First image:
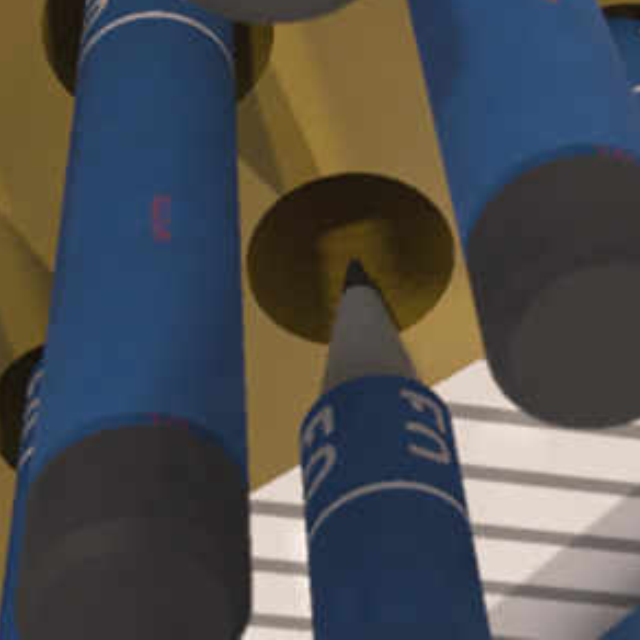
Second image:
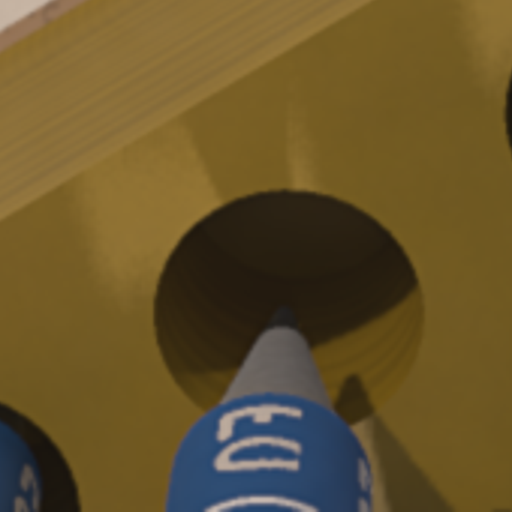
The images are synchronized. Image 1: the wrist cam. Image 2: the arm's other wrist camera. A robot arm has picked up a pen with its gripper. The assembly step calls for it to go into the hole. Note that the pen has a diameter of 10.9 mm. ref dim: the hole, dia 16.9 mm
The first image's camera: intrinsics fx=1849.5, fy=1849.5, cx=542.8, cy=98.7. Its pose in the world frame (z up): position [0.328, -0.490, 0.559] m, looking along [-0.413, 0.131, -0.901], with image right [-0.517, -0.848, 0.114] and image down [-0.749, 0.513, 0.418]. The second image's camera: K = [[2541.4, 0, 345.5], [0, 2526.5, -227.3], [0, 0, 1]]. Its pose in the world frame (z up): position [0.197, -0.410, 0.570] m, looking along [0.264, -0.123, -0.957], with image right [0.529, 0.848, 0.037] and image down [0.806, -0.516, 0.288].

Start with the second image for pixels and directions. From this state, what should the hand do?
It's lined up and straight, so guide it straight in.

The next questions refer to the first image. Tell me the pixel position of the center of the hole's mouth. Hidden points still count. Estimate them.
[351, 261]

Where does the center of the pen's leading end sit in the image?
[354, 264]

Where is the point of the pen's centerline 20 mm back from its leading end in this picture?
[374, 420]

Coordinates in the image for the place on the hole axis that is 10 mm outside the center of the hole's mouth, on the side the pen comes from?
[360, 335]

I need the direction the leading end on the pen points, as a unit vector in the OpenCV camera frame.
[-0.16, -0.48, 0.86]

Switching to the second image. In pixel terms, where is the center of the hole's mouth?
[288, 316]

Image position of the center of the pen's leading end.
[284, 314]

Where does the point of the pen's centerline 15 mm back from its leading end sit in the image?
[275, 426]

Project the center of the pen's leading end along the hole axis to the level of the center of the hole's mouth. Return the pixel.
[284, 313]

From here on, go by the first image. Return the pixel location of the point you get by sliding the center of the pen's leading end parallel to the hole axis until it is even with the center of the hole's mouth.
[354, 263]
